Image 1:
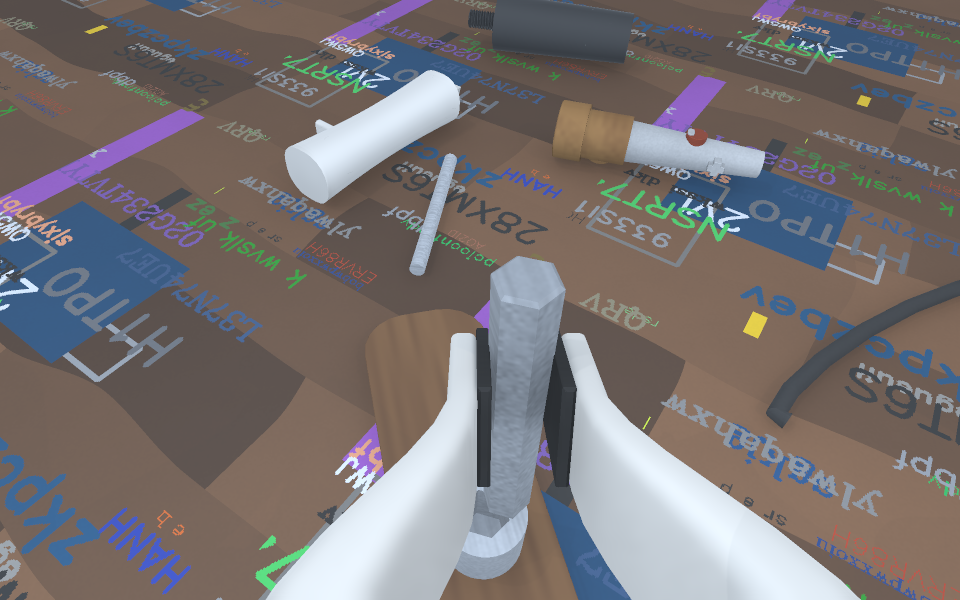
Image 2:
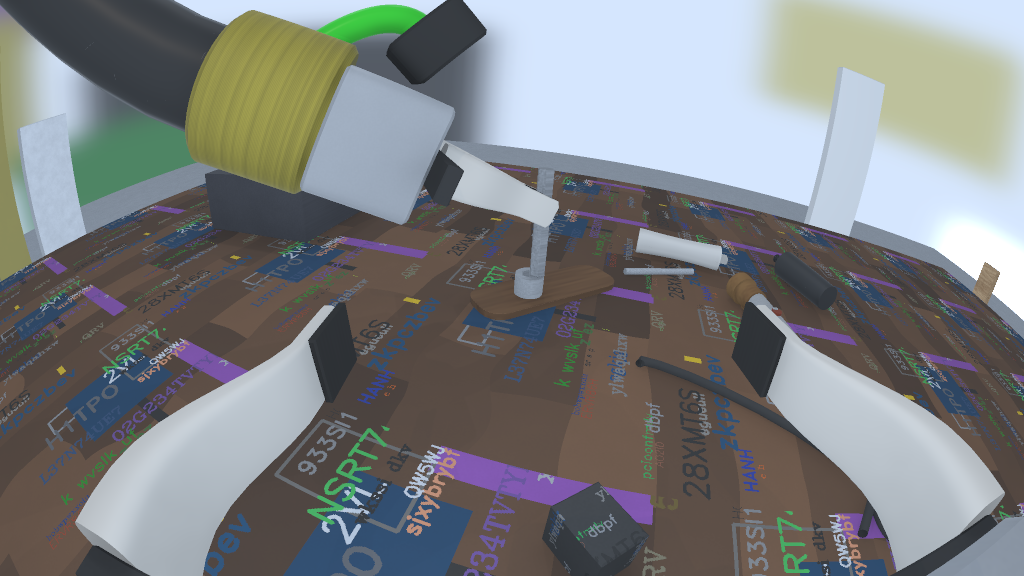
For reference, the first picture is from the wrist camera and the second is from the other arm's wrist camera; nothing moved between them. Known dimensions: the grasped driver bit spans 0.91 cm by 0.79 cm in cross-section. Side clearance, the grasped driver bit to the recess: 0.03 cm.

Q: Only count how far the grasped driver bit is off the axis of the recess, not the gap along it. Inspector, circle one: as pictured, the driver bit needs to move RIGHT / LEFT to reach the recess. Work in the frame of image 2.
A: Left

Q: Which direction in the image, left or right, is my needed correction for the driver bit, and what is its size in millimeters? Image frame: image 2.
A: Left, 4.0 mm

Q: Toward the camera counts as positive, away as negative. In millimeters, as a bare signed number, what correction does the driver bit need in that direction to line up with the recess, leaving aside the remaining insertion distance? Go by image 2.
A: -2.7

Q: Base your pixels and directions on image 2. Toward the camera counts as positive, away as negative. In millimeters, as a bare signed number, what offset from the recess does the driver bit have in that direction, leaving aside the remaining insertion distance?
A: 2.7

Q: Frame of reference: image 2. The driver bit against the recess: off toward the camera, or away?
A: toward the camera
